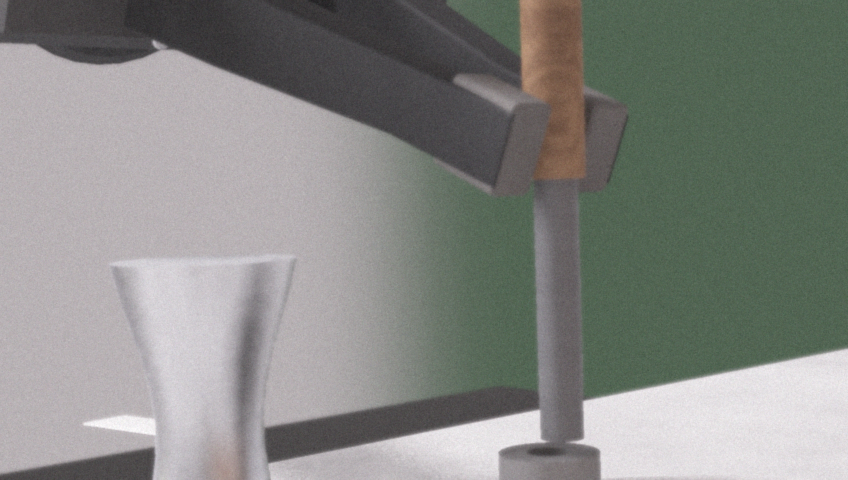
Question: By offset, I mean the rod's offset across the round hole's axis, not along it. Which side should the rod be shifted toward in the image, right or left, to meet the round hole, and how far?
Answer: Left, 2.3 mm

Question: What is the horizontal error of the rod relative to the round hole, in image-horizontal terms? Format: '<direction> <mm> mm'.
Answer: right 2.3 mm

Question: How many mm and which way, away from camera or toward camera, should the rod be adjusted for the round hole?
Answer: 1.9 mm away from the camera.

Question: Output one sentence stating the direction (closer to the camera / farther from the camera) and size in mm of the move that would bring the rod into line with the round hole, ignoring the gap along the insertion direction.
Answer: Move it 1.9 mm farther from the camera.

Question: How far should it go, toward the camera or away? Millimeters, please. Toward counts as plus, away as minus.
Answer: -1.9 mm
